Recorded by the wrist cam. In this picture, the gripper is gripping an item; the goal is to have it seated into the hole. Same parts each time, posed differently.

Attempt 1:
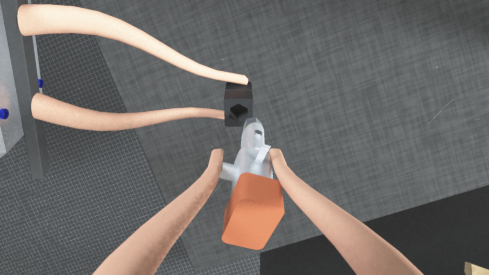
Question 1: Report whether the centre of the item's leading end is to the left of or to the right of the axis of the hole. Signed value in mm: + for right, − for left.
7.2

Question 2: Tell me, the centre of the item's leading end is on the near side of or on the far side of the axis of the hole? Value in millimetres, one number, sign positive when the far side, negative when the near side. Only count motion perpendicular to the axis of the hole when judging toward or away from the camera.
3.0

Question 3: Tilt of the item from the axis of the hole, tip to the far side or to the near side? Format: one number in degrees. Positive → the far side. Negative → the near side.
-2
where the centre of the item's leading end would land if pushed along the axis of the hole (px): (252, 118)

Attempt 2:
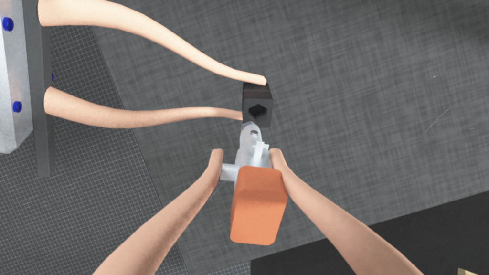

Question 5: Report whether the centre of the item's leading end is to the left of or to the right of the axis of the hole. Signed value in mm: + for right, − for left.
-5.2

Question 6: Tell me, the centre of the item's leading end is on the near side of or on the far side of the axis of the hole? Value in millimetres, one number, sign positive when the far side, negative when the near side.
5.4

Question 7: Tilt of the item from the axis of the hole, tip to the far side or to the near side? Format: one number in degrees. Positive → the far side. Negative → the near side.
3
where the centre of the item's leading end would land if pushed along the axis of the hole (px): (248, 124)

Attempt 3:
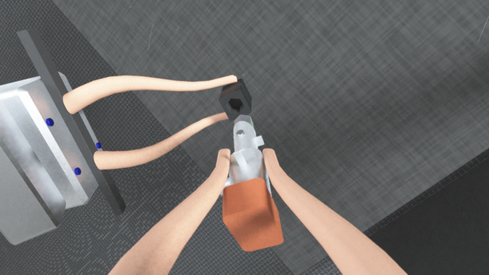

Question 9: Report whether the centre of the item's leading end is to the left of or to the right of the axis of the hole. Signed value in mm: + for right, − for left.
5.6

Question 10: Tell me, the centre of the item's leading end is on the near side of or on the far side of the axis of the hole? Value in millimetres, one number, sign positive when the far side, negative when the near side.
-4.9

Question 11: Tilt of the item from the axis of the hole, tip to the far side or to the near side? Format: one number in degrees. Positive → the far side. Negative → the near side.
-9
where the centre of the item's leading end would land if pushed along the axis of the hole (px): (245, 99)

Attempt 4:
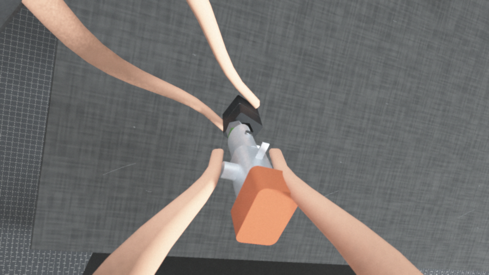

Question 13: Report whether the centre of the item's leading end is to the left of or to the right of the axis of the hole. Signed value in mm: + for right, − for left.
-3.7

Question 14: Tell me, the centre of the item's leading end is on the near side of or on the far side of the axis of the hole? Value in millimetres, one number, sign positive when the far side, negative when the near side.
-3.7

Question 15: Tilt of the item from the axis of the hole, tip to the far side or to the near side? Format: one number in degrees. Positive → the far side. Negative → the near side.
0
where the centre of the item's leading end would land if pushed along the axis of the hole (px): (235, 125)
